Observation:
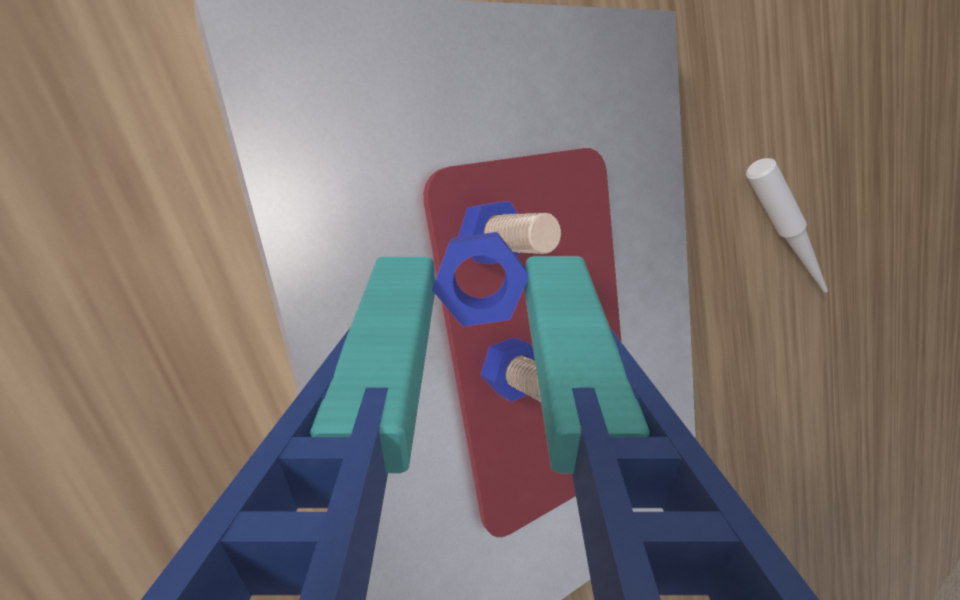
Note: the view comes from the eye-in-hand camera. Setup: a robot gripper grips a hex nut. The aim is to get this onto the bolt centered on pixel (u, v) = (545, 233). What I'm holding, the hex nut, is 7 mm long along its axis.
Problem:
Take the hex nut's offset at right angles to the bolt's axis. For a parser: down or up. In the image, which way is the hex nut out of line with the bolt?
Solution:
down
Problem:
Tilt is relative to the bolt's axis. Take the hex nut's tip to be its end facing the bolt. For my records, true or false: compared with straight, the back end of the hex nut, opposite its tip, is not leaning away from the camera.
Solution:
True
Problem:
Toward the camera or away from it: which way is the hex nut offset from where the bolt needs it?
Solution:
Toward
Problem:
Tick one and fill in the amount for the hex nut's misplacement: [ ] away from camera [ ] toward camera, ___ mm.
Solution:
Toward camera, 18 mm
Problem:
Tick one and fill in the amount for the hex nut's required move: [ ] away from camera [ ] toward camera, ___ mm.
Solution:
Away from camera, 18 mm
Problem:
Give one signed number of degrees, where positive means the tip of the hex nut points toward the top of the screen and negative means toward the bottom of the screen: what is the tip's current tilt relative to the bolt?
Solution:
9
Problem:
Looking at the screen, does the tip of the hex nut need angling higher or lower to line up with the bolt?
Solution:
Lower
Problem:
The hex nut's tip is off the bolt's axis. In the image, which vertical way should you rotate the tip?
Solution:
Down
